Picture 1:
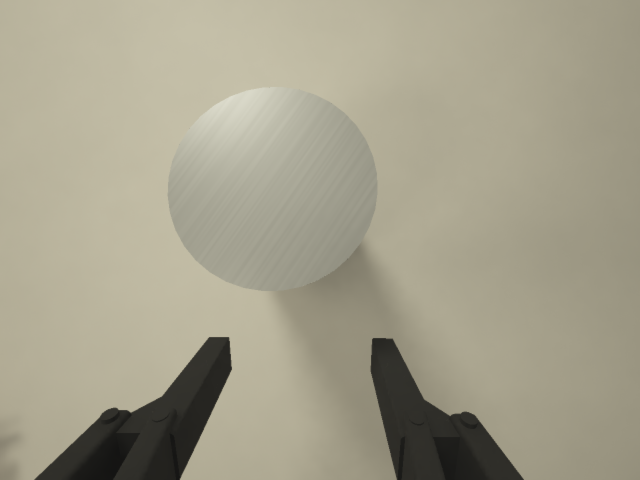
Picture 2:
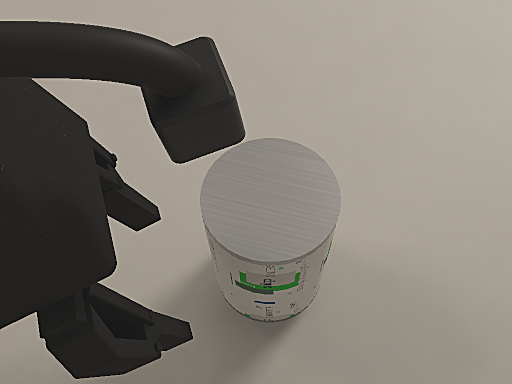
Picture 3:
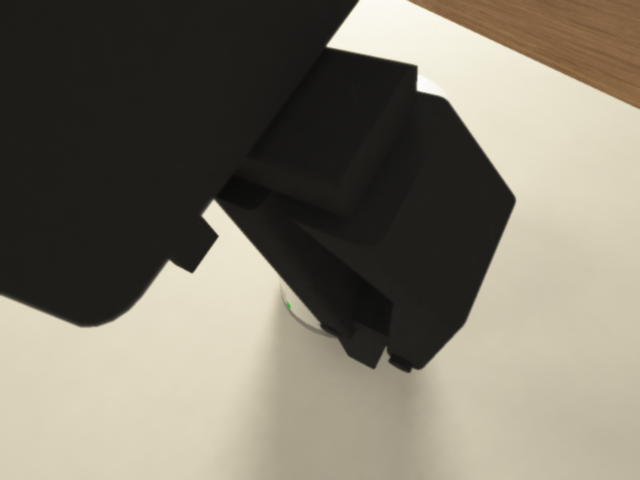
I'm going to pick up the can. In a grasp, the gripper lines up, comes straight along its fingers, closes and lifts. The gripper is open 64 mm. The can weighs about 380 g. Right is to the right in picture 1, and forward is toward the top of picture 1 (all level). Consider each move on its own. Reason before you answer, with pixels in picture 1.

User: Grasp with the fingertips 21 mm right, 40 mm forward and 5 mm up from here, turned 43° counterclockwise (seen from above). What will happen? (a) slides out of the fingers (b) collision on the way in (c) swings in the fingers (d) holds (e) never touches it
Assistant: Open fingertips: (294, 315) and (397, 219)
Their height above the table: 77 mm
Way in: clear.
The fingers overlap it by 16 mm from their tips.
They meet a corner or a slope.
That's too steep for friction to hold.
Answer: a

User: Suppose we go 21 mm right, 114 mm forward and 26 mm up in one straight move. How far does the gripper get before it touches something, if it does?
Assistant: Path of the gripper's tip: (300, 354) to (350, 85)
Height above the table: 72 mm to 98 mm
After 30 mm, a finger hits the can at (238, 273).
Answer: About 30 mm

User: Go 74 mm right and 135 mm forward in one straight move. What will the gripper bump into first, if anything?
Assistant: Path of the gripper's tip: (300, 354) to (448, 78)
Height above the table: 72 mm to 72 mm
After 28 mm, a finger hits the can at (259, 281).
Answer: The can

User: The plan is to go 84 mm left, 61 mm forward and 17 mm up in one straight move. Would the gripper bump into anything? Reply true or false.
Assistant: Path of the gripper's tip: (300, 354) to (101, 216)
Height above the table: 72 mm to 89 mm
After 42 mm, a finger hits the can at (297, 284).
Answer: true
